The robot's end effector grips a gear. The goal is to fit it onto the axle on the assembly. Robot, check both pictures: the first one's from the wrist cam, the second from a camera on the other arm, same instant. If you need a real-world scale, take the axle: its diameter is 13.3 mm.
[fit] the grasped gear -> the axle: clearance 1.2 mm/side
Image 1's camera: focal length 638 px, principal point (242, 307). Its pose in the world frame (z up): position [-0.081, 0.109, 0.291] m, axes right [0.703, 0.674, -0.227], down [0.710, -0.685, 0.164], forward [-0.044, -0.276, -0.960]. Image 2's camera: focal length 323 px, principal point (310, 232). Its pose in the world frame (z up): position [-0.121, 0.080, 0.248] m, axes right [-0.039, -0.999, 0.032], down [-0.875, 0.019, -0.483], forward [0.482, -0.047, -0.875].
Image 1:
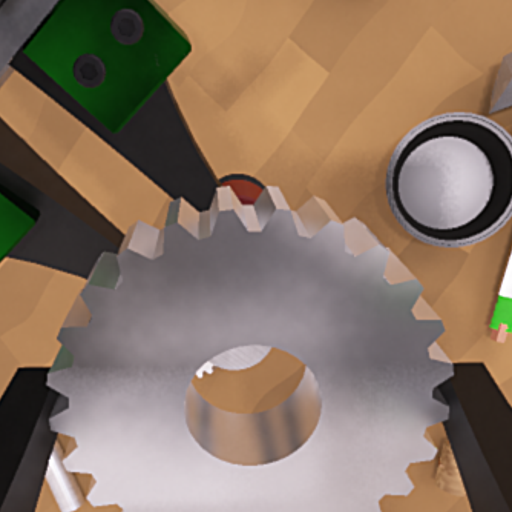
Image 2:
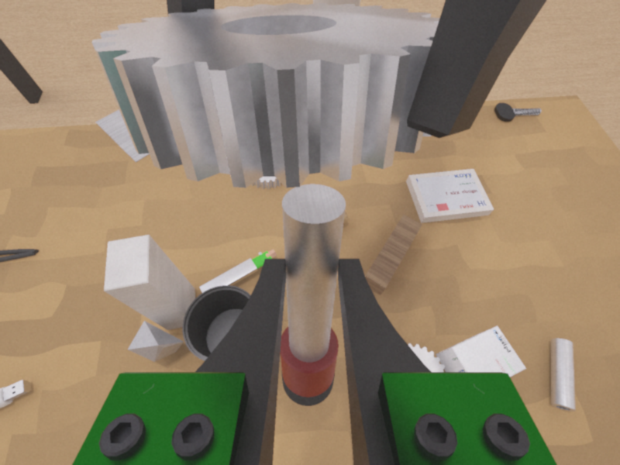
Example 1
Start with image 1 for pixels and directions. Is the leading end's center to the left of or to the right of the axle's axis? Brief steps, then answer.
Leading end at (247, 361), axle at (233, 333)
Gap along the axis ≈ 20.6 mm
Pushed straight on, it lands at (246, 303)
Its miss has a component of 11.9 px right
Scale that way ≈ 6.19 px/mm
Offset = 11.9 / 6.19 = 1.9 mm
So: right

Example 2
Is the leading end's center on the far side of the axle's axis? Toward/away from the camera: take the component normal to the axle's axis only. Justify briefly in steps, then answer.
Image 1: leading end at (247, 361), axle at (233, 333)
Image 2: leading end at (285, 108), axle at (313, 202)
Let g be the gap along the axis, d the offset away from image 1's camera, and s the offset to the right in image 1
s ≈ 1.9 mm
In image 1 it looks 3.6 mm out along the axis: 0.41 g + 0.91 d - 0.02 s = 3.6
In image 2 it looks 14.7 mm out along the axis: 0.79 g + 0.44 d + 0.43 s = 14.7
Solving: g = 20.5 mm, d = -5.2 mm
So: no

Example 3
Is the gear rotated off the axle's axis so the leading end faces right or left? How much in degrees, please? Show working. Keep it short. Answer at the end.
Leading end at (247, 361)
10 mm back along its center line: (252, 400)
If it were straight, that would be at (247, 400)
The difference has a component of 4.8 px right
At about 8.65 px/mm, that's 4.8 / 8.65 = 0.6 mm
Its back end leans asin(0.6 / 10) = 3° that way, so its leading end points left
So: left, 3°
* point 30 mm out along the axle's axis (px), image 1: (230, 436)
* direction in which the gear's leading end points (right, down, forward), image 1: [-0.05, -0.37, 0.93]
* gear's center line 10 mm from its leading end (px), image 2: (280, 36)
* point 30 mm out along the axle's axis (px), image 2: (319, 39)
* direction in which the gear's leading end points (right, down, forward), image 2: [0.02, 0.75, 0.66]
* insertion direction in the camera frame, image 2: [-0.02, 0.73, 0.69]
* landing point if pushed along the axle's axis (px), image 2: (288, 209)
